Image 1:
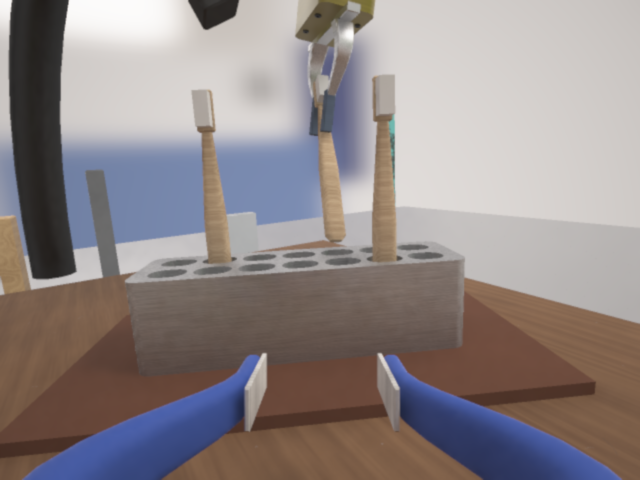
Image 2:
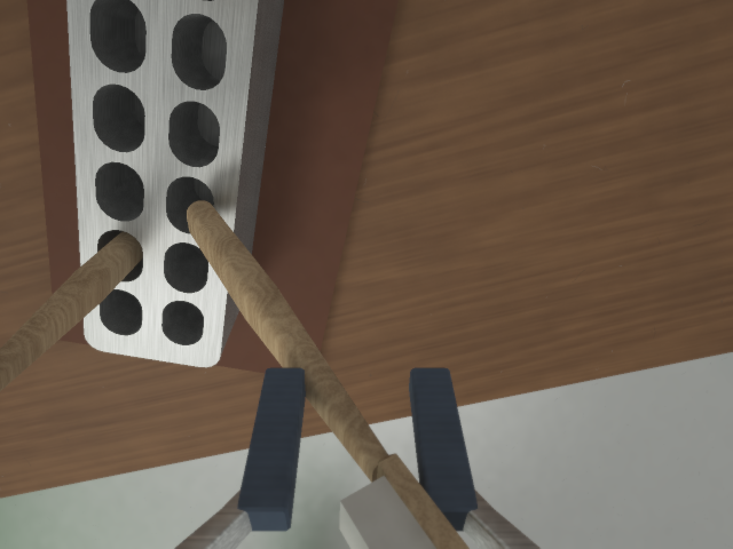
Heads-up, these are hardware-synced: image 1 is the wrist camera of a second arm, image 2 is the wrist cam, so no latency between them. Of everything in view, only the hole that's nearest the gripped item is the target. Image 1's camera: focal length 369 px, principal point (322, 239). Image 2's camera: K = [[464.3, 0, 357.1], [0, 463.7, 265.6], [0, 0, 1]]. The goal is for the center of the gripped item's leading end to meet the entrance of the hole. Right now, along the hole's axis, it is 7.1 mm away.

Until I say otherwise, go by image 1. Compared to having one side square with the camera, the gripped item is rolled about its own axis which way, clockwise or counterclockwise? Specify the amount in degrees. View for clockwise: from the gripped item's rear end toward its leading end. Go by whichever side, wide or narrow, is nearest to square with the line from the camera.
20° counterclockwise
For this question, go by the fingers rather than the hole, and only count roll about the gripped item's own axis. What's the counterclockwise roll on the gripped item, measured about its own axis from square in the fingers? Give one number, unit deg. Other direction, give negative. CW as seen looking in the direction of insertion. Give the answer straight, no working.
-2
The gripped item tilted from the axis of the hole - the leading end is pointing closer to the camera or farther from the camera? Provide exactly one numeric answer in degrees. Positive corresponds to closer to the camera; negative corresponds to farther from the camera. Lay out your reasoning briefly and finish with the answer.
If it were straight, the gripped item would be seen about 78° from end-on
It's seen about 110° from end-on
Its rear end leans 110 - 78 = 32° farther from the camera, so its leading end points closer to the camera
Final answer: 32
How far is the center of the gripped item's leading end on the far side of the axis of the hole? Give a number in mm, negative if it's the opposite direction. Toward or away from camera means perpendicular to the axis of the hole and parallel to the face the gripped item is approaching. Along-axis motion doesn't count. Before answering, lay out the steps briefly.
Image 1: leading end at (336, 240), hole at (337, 252)
Image 2: leading end at (198, 215), hole at (189, 206)
Let g be the gap along the axis, d the offset away from image 1's camera, and s the offset to the right in image 1
s ≈ -0.6 mm
In image 1 it looks 8.2 mm out along the axis: 0.97 g + 0.23 d = 8.2
In image 2 it looks 4.5 mm across the axis (right is positive): 0.89 d + 0.46 s = 4.5
Solving: g = 7.2 mm, d = 5.4 mm
Final answer: 5.4
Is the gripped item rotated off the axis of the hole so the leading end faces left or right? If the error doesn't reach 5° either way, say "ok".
ok
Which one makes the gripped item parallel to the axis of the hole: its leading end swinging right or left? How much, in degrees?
4° left
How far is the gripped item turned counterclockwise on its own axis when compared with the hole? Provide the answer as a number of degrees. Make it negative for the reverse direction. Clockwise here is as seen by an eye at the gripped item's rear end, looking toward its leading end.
12
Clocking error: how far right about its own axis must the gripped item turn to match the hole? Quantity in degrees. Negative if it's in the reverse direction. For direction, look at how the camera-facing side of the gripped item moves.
-12
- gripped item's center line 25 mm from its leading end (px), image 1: (332, 209)
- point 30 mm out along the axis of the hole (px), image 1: (335, 210)
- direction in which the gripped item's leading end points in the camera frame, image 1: [0.08, 0.93, -0.36]
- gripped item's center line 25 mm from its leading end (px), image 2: (220, 246)
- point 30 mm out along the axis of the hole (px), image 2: (160, 236)
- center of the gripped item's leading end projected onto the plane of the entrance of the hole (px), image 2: (204, 209)
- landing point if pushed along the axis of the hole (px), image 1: (336, 250)
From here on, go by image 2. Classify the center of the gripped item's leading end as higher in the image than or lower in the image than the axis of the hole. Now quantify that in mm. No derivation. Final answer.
1.2 mm lower
